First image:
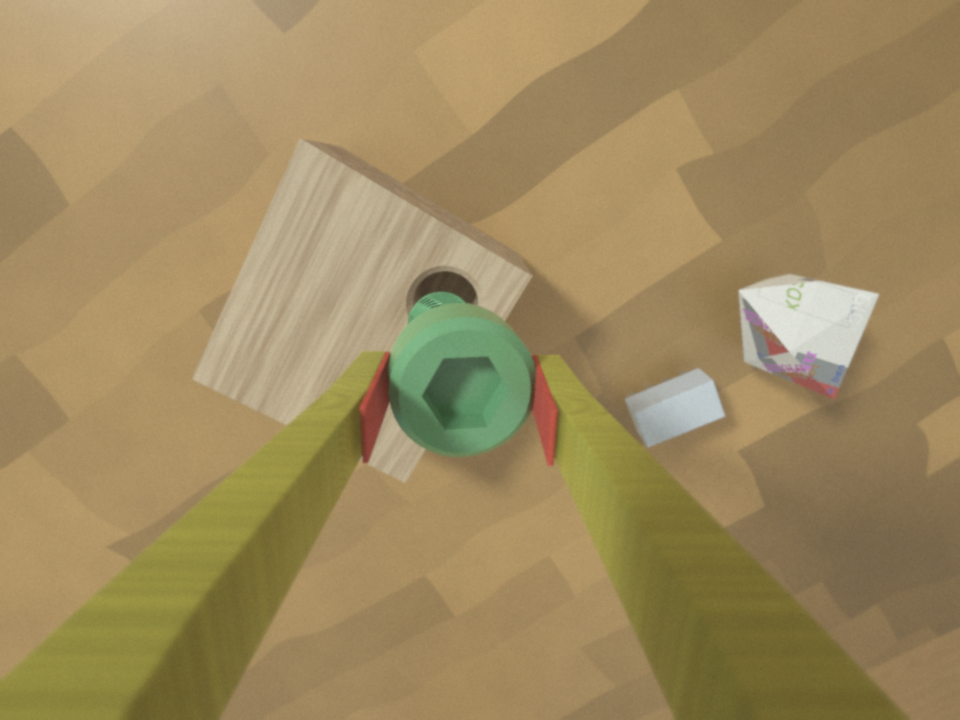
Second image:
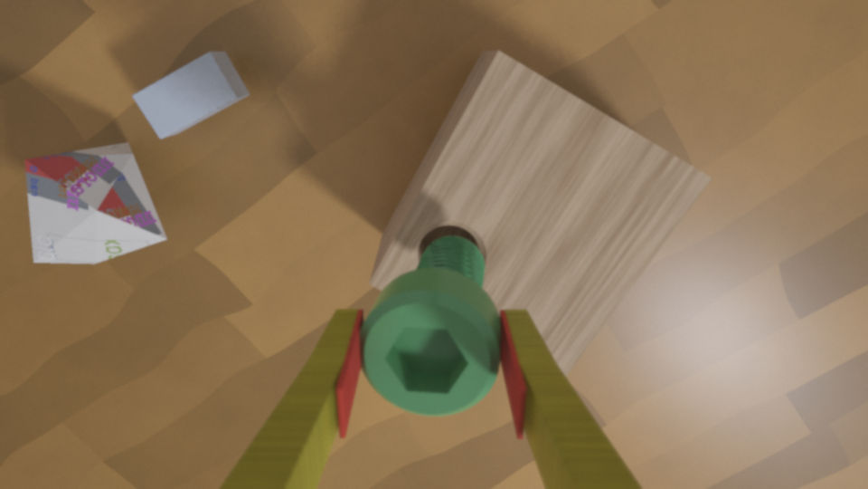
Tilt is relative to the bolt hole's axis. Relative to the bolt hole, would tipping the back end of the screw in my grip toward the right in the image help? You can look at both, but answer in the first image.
No

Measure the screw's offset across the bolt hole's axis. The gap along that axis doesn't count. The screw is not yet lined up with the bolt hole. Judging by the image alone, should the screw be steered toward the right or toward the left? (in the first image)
Toward the right

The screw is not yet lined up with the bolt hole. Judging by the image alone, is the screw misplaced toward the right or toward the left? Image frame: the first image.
Toward the left

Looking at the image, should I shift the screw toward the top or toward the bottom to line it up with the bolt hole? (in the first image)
Shift it toward the top of the image.
